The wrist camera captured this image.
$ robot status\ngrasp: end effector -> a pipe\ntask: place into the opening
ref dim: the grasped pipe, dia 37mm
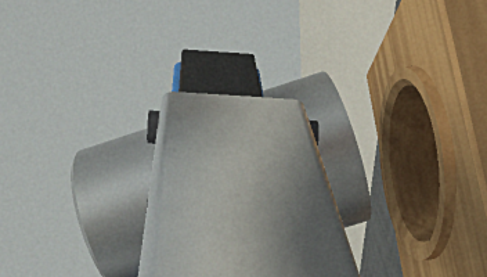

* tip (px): (344, 146)
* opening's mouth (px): (406, 164)
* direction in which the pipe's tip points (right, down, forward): [0.95, -0.30, -0.08]
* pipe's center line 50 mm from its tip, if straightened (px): (135, 169)
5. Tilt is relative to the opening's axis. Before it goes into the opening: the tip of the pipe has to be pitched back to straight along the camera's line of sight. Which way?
Away from the lens
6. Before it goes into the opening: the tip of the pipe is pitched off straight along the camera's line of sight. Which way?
Toward the lens
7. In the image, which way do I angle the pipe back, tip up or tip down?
Tip down
